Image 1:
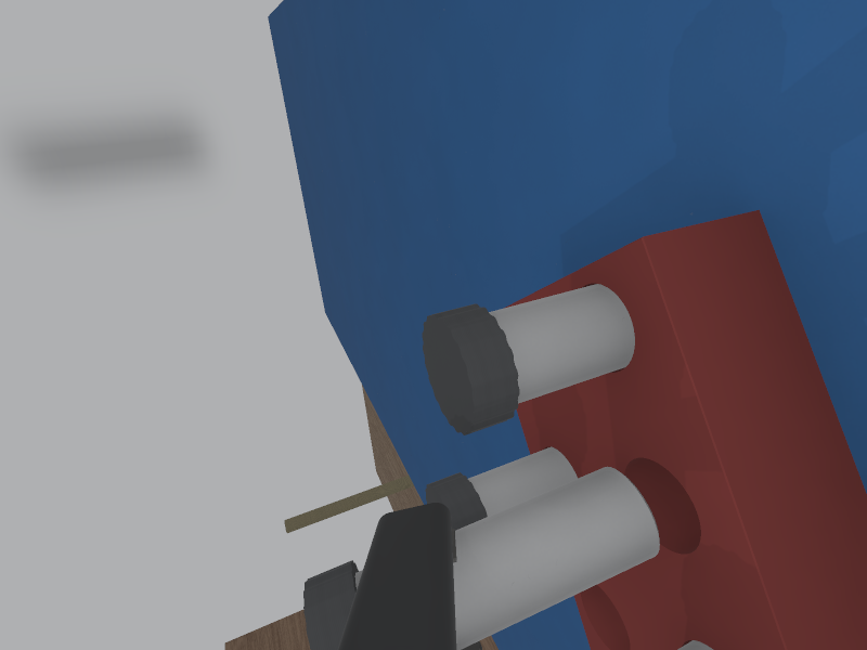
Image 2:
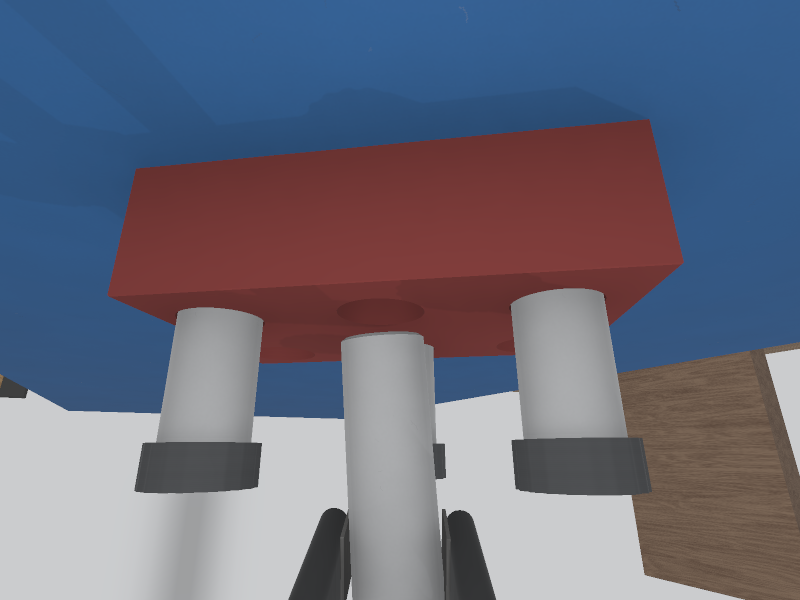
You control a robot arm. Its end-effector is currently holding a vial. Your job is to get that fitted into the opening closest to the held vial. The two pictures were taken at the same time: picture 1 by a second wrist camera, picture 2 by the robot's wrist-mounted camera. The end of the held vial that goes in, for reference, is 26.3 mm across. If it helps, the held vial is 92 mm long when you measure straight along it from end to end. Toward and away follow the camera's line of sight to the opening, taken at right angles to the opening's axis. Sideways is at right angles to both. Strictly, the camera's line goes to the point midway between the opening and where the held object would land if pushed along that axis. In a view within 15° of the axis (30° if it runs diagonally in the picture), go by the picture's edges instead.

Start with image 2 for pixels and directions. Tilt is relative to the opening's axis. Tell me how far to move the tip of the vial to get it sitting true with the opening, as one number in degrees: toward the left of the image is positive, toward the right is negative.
-4°

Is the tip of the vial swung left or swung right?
It's swung left.

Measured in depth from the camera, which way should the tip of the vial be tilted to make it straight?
Away from the camera

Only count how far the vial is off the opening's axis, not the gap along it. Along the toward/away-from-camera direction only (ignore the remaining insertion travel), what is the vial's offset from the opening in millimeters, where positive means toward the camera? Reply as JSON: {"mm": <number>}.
{"mm": -4.5}

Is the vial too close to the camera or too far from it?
Too far
